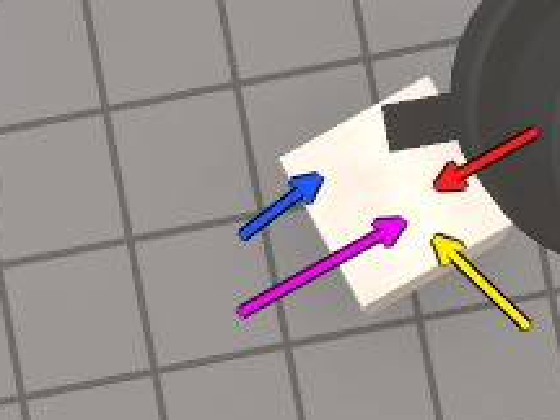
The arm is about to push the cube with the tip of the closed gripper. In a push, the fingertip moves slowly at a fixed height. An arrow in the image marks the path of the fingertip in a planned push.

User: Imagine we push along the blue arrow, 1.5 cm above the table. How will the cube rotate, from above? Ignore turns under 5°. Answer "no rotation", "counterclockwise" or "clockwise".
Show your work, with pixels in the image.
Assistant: The push goes from (243, 234) to (316, 178).
In the image, it goes mostly right.
The center of mass is at (395, 202). Projected to the push's height, it's at (395, 208).
The push's line passes above the center of mass.
Pushing right, above the center of mass, turns it clockwise.
Answer: clockwise
